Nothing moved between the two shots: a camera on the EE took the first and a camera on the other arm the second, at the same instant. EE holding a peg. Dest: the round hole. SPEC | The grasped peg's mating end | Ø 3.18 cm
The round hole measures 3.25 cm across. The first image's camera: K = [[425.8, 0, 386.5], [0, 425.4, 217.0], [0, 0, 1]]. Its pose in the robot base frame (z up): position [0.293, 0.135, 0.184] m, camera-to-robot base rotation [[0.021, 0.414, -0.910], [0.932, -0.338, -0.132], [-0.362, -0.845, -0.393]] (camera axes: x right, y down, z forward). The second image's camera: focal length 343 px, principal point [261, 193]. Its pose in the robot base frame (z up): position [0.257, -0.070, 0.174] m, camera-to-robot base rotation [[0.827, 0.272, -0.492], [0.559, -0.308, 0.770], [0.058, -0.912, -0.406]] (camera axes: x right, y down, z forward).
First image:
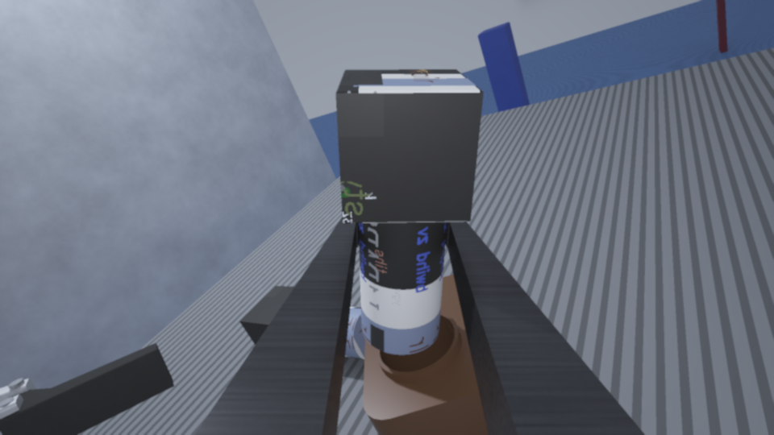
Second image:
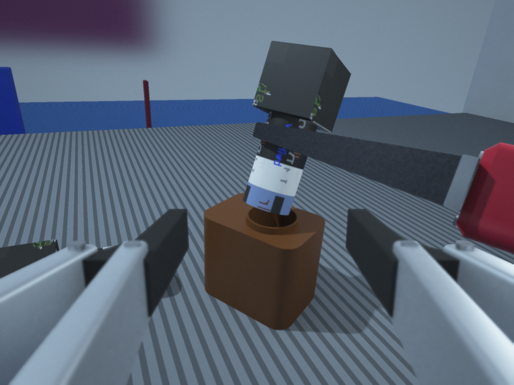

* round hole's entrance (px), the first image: [416, 340]
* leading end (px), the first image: [400, 326]
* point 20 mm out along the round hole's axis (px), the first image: [399, 303]
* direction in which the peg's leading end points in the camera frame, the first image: [0.00, 0.89, 0.46]
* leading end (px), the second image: [265, 206]
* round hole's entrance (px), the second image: [272, 215]
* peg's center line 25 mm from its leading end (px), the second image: [277, 170]
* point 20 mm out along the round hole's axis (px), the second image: [274, 187]
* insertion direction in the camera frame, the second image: [-0.06, 0.91, 0.41]
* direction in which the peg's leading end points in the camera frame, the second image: [-0.29, 0.95, 0.12]
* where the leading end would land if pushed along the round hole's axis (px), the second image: [265, 216]
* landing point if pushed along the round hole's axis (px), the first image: [406, 338]

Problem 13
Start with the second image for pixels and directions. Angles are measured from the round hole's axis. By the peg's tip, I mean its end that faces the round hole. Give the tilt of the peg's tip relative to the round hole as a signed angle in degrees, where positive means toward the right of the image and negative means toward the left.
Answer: -13°

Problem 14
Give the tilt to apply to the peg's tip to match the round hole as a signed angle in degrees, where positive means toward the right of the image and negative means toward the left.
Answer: +13°

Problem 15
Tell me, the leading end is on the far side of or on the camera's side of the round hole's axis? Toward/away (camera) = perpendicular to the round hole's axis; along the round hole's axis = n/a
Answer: camera's side

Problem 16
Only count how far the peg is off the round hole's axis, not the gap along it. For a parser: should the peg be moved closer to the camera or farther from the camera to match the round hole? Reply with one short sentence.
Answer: It should be moved farther from the camera.

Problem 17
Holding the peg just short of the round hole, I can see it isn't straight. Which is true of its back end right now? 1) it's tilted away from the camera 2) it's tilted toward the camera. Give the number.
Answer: 1

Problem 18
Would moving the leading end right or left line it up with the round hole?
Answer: right

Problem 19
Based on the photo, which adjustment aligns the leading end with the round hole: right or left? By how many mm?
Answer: 4.8 mm right
